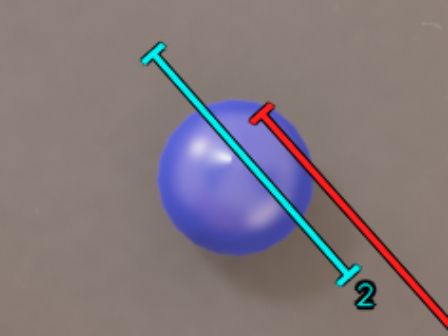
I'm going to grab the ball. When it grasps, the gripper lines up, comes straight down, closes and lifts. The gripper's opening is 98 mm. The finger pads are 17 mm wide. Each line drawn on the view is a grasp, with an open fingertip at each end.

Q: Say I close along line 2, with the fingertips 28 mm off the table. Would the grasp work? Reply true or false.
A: true
